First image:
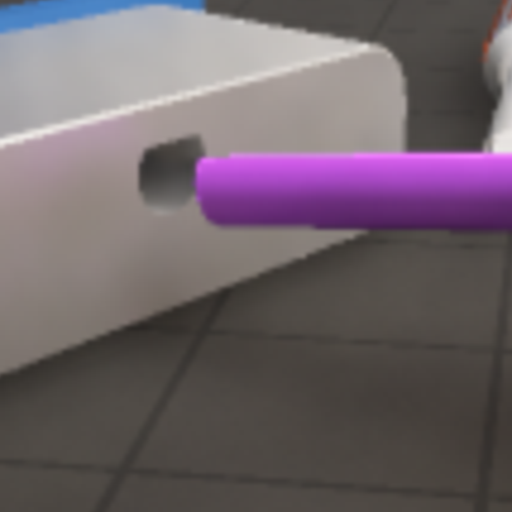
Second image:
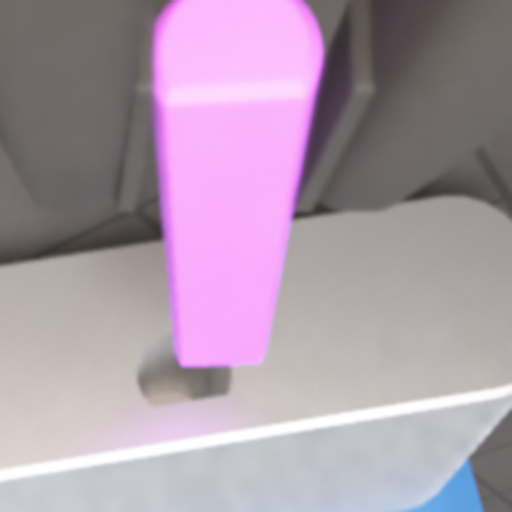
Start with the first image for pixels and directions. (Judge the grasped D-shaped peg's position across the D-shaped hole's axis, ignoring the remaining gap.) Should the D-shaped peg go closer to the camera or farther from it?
Farther

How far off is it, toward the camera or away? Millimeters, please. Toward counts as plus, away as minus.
+2.9 mm

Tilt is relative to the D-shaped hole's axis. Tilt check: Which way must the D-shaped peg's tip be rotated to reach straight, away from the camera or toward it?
The tip must be rotated 4° away from the camera.

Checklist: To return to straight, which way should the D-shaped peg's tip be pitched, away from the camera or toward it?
The tip should be pitched 4° away from the camera.

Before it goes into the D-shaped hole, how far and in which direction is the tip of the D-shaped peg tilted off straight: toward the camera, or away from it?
4° toward the camera

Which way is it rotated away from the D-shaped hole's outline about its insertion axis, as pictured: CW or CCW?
CW

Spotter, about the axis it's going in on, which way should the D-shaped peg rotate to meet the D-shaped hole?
Counterclockwise

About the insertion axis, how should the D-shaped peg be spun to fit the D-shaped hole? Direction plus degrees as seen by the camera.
CCW 10°

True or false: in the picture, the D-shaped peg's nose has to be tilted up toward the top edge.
True

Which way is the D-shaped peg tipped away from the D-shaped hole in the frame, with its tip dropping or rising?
dropping
